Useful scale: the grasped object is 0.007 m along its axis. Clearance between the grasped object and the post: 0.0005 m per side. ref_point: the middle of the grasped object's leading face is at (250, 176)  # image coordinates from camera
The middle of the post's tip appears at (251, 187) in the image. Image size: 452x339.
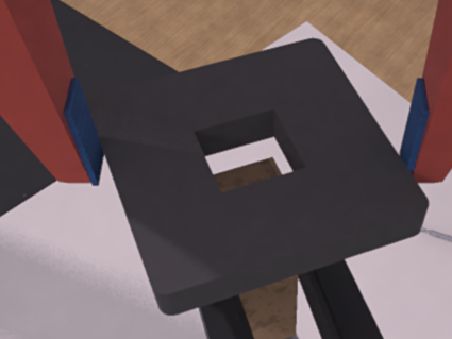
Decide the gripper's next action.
It's lined up and straight, so push it straight on.

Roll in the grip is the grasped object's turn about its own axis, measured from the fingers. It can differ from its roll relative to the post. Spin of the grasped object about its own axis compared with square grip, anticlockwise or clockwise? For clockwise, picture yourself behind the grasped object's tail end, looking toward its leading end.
Anticlockwise

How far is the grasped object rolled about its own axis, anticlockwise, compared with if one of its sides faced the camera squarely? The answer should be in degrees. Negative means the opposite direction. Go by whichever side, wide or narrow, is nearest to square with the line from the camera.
+18
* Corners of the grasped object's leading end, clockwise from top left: (93, 124), (317, 64), (426, 233), (162, 320)
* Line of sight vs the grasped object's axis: 44 degrees
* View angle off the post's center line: 43 degrees
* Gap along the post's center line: 3 mm
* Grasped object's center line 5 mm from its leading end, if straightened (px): (249, 156)
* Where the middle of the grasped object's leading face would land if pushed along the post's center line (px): (251, 187)
